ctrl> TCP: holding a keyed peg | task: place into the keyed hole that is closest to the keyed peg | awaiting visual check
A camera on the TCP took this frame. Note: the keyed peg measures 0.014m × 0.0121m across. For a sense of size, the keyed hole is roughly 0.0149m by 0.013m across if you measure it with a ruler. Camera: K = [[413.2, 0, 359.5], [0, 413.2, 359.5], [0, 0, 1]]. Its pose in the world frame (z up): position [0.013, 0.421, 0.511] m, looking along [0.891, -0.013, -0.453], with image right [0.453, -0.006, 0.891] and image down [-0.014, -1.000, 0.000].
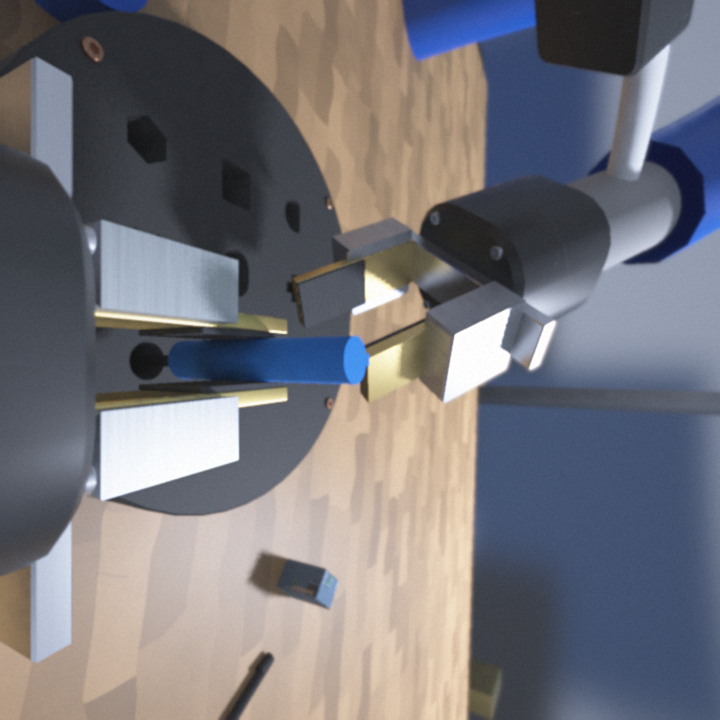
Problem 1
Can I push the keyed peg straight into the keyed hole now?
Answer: Yes. It's lined up and straight, so push it straight in.
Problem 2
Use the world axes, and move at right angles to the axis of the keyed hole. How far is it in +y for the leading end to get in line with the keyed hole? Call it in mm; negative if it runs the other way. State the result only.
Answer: -0.4
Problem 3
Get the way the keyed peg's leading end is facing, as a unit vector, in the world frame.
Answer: [0.00, 0.00, -1.00]
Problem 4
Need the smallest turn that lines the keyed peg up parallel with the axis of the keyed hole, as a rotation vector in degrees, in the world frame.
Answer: [0, 0, 0]
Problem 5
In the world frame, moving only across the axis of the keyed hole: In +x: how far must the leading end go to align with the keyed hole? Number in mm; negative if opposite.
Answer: 0.0
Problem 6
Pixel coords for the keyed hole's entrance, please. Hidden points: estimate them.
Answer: (147, 360)
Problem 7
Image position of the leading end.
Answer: (184, 359)
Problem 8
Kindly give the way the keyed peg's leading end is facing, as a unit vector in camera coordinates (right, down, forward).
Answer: [-0.89, 0.00, 0.45]
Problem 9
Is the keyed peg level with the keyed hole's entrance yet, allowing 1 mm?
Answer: no
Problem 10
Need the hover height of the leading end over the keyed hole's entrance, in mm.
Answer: 17.6 mm
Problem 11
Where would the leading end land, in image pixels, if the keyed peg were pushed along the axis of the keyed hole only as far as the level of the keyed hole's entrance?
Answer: (147, 359)
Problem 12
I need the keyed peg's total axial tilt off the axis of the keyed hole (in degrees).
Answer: 0°
